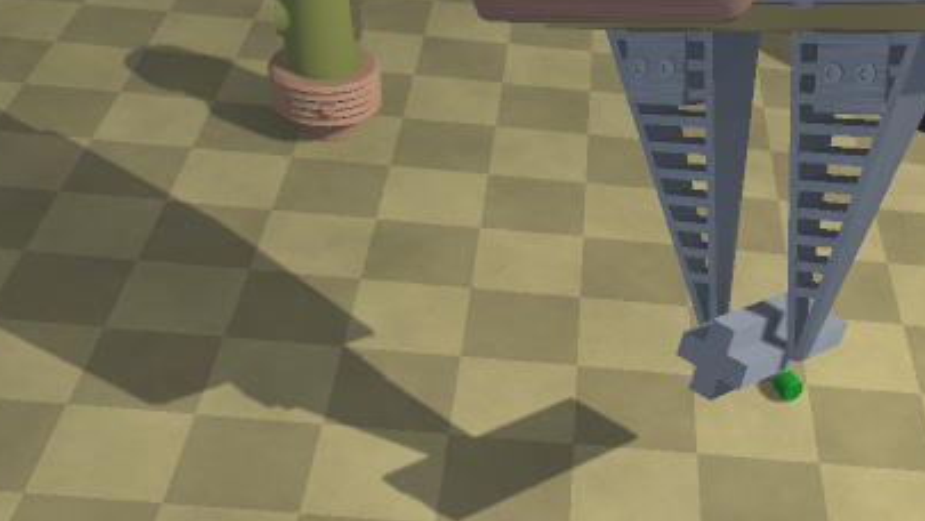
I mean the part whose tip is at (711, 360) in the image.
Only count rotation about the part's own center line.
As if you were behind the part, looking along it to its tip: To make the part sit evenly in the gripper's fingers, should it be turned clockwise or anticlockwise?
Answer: Clockwise
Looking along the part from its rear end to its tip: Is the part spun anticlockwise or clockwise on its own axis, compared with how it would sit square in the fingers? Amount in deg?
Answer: 18° anticlockwise
